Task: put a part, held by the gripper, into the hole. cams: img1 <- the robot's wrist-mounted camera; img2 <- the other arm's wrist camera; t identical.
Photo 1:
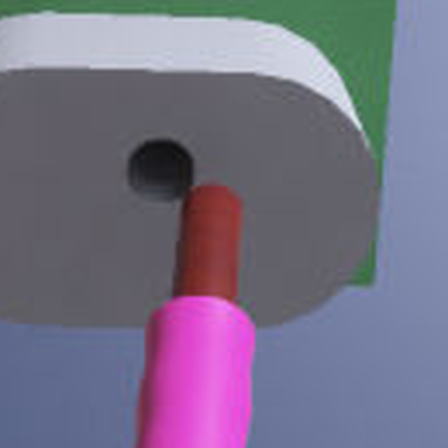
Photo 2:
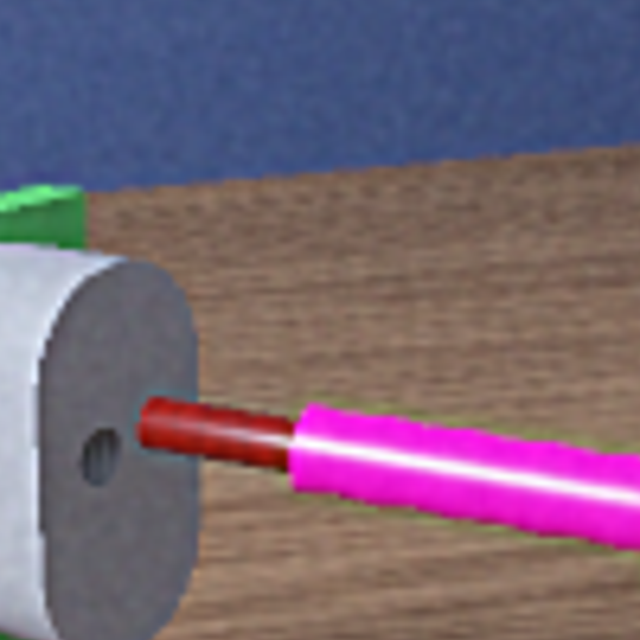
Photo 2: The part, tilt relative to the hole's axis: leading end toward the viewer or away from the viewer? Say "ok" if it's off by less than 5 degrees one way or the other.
Toward
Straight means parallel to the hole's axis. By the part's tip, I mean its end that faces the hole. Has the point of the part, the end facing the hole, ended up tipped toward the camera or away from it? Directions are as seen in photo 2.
Toward the camera
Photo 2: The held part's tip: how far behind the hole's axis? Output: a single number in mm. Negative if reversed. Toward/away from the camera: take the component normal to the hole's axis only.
-0.4
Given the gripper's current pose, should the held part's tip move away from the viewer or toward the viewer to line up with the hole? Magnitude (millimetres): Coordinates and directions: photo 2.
Away, 0.4 mm
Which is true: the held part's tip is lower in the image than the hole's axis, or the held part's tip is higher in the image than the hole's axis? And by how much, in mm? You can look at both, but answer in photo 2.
Higher, 3.9 mm
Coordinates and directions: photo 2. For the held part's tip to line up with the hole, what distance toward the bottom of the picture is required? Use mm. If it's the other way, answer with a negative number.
3.9
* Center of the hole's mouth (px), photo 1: (160, 171)
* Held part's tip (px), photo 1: (211, 206)
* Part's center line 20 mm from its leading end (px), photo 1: (195, 389)
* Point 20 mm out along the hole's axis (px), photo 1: (167, 265)
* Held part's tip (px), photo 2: (148, 422)
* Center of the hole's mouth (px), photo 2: (101, 457)
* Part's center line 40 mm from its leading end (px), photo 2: (601, 498)
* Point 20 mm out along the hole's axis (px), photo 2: (273, 495)
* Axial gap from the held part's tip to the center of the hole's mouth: 4.9 mm
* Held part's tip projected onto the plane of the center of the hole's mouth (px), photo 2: (108, 414)
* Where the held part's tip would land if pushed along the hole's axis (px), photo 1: (208, 185)
